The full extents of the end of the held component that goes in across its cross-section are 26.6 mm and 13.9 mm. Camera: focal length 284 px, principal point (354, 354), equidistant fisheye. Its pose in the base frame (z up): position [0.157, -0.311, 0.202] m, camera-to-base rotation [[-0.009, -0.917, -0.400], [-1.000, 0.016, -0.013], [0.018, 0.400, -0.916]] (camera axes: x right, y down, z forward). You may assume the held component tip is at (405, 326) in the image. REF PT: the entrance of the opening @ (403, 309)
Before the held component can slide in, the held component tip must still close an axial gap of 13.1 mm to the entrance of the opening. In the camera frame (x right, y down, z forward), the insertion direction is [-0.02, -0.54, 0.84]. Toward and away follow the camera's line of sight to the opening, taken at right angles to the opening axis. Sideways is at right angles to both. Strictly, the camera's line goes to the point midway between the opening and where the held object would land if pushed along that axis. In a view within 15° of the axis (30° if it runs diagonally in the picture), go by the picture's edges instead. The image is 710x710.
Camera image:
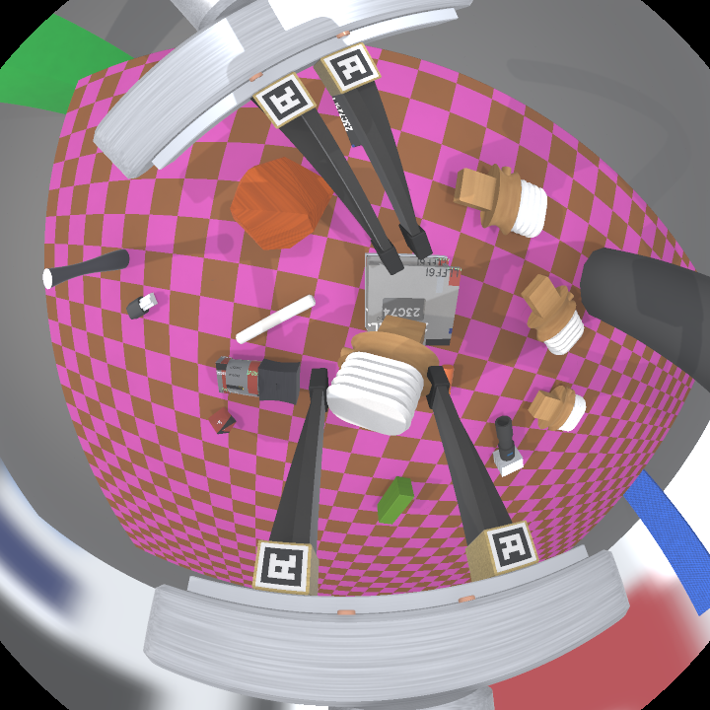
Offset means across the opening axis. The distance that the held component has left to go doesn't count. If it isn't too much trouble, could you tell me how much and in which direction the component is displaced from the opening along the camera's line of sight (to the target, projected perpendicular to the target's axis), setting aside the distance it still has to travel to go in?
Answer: 5.9 mm away from the camera
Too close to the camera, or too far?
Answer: Too far.
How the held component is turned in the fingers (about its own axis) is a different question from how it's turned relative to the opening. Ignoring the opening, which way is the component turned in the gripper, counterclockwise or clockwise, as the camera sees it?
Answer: It's turned counterclockwise in the gripper.
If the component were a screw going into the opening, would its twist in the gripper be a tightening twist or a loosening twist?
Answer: It would be a loosening twist of 2.6 degrees.
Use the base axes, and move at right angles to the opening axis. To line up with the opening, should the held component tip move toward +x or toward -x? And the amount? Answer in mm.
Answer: 6.6 mm +x
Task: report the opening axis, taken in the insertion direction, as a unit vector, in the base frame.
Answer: [0.16, 0.00, -0.99]
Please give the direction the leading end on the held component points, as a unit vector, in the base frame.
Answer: [0.33, -0.41, -0.85]
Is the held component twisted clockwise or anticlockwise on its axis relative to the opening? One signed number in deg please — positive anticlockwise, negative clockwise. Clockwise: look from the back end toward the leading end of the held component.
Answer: 0.0
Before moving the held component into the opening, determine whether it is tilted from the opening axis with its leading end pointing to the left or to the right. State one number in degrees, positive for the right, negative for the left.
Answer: 26.9
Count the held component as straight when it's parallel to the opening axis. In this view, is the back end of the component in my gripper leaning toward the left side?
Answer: Yes
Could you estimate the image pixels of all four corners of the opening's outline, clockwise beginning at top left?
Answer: (382, 297), (426, 298), (423, 320), (381, 320)
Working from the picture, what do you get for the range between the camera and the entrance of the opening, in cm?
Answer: 19.6 cm
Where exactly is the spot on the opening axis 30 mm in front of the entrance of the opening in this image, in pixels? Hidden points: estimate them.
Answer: (412, 329)
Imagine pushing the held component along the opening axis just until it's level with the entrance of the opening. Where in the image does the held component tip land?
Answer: (402, 318)
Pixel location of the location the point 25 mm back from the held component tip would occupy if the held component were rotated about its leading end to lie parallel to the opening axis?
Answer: (413, 346)
